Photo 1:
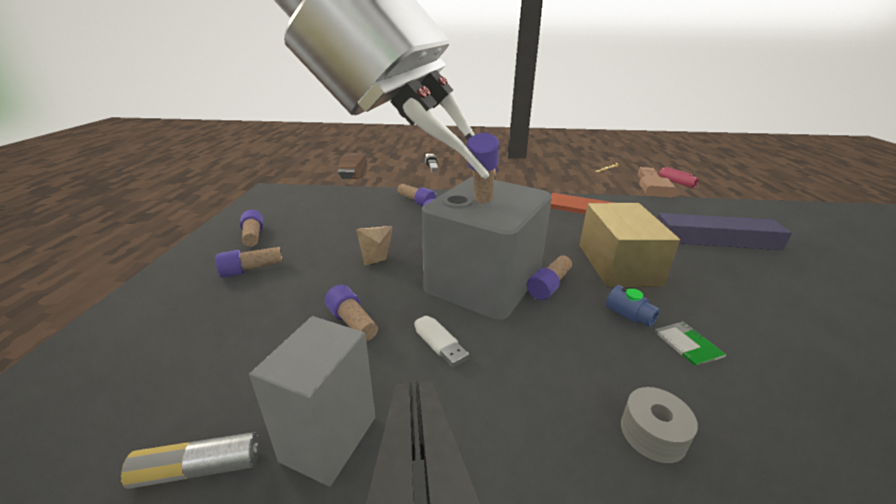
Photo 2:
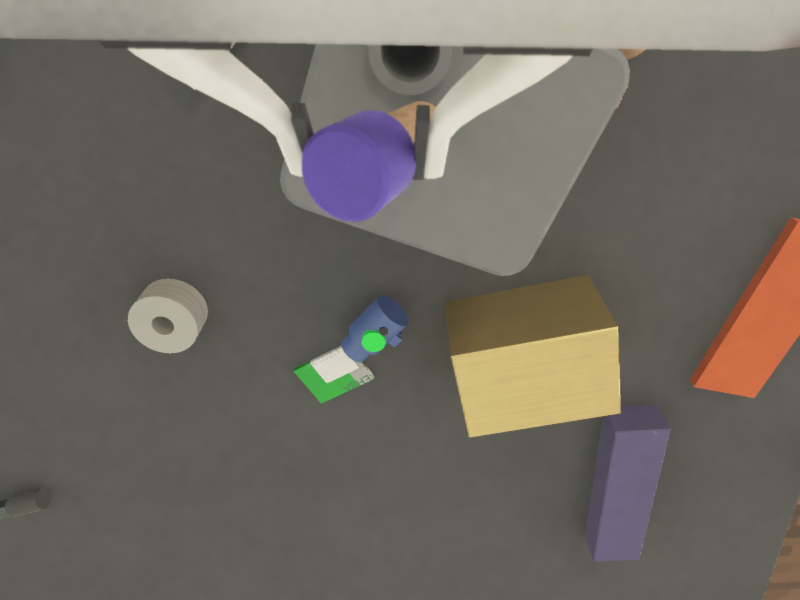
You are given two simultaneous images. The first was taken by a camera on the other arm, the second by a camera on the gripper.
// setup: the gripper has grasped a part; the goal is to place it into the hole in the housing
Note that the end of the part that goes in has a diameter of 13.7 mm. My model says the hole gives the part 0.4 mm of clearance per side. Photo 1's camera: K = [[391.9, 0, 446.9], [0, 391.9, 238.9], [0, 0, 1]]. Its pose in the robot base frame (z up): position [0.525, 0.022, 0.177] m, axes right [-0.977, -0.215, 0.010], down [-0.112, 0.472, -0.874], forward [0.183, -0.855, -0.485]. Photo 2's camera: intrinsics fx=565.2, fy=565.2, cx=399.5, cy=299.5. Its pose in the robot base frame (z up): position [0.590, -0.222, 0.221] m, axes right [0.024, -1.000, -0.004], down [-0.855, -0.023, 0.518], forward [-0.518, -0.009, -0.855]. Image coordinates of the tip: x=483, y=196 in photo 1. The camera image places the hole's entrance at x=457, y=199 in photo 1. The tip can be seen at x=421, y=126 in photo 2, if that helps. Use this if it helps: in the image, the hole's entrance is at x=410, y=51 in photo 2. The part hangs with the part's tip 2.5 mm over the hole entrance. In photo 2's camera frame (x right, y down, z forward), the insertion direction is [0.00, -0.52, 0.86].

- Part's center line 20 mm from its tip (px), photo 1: x=483, y=174
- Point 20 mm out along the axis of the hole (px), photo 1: x=458, y=171
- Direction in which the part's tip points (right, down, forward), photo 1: [0.08, 0.64, 0.76]
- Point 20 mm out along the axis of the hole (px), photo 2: x=411, y=64
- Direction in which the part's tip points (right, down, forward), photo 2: [0.37, -0.46, 0.81]
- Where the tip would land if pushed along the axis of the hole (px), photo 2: x=421, y=124
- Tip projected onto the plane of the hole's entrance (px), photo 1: x=483, y=200
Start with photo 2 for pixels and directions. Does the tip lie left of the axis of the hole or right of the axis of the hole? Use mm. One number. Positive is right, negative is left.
+3
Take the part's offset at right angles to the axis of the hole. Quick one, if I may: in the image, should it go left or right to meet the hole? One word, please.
left
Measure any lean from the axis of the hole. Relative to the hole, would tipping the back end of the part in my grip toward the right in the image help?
Yes
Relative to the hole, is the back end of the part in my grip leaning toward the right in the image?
No
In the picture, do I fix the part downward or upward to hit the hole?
Fix it upward in the picture.
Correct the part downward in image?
No
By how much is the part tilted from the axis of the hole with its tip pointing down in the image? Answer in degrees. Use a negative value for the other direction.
+1
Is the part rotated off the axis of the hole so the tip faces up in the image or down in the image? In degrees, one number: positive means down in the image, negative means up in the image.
+1
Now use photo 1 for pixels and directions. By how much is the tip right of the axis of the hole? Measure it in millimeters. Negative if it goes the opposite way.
+18
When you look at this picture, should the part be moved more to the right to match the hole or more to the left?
left
